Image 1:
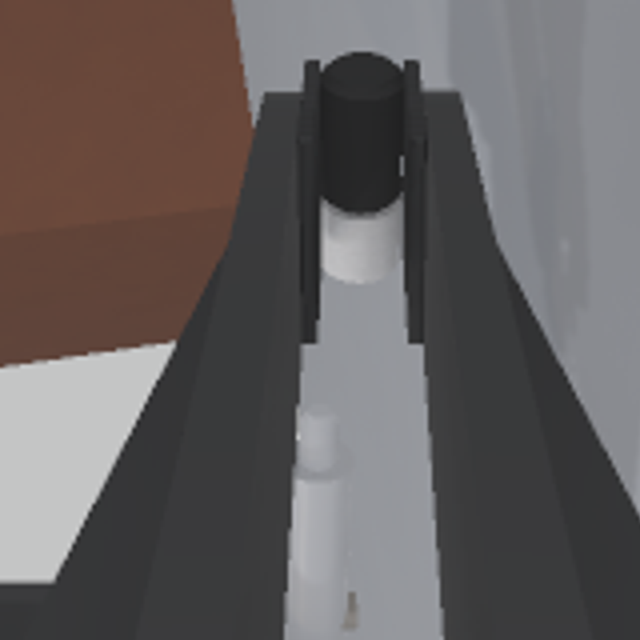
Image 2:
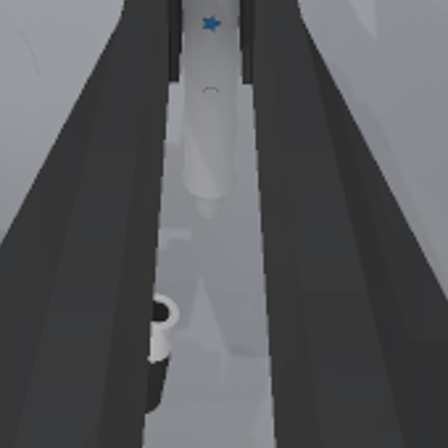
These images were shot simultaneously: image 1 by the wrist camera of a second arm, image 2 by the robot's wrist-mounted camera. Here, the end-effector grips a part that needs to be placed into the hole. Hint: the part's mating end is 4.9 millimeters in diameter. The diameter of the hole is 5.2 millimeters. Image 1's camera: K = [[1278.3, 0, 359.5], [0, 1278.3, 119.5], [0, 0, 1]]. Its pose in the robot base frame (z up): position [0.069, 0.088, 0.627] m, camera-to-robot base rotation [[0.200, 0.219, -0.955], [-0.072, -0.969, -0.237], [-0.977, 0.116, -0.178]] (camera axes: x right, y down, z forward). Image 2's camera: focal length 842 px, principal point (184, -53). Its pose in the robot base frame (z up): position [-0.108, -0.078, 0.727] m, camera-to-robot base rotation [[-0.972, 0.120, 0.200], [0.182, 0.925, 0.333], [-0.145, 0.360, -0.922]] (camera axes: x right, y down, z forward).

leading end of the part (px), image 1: (319, 411)
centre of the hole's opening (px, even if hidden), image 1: (358, 257)
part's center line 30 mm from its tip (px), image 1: (314, 595)
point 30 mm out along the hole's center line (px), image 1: (354, 448)
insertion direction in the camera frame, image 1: [0.02, -0.84, -0.55]
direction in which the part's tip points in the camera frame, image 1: [0.04, -0.92, -0.40]
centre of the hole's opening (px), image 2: (156, 311)
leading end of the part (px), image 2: (210, 212)
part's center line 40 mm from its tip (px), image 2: (211, 13)
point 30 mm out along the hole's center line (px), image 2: (181, 188)
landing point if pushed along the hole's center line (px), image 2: (183, 332)
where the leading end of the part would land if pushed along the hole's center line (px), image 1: (319, 228)
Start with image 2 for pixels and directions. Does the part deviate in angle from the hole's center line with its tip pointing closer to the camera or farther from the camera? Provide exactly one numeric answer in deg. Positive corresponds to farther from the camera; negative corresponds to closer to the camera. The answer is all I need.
+3
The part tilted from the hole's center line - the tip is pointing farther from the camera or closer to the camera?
farther
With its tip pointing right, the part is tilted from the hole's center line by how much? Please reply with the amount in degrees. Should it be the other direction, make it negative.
+9
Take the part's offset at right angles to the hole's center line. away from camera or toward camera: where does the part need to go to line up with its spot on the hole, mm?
away from camera, 3 mm
